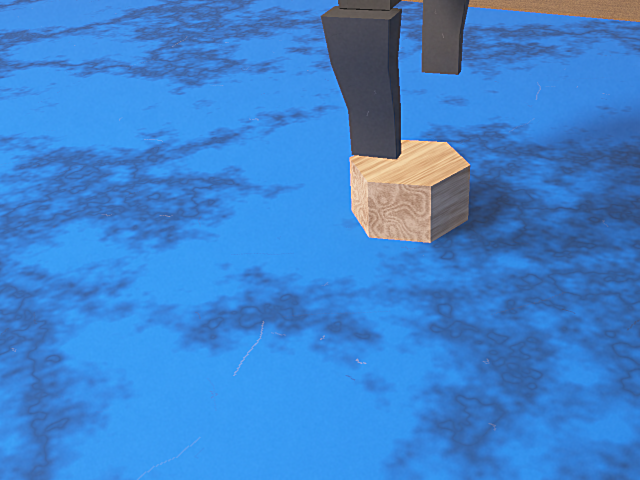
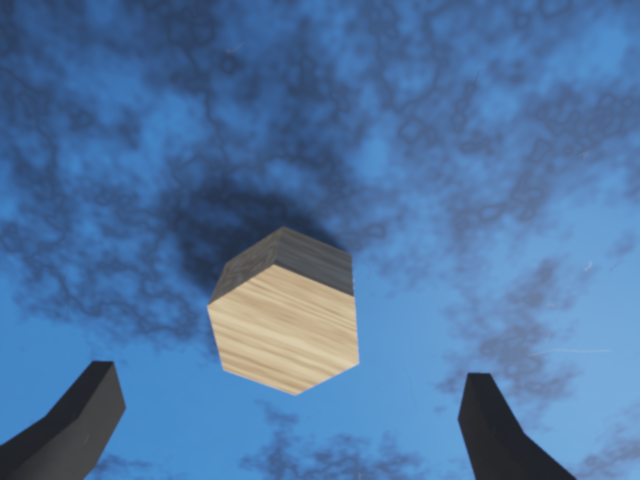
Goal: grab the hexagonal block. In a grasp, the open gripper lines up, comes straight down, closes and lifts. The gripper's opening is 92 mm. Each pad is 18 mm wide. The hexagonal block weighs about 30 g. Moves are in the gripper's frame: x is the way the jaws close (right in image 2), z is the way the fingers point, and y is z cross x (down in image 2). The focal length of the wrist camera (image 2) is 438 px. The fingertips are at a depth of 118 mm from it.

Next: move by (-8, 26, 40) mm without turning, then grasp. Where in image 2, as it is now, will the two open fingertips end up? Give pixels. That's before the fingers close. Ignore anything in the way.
(159, 356) and (402, 363)

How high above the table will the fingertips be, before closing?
13 mm

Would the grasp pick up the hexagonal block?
No
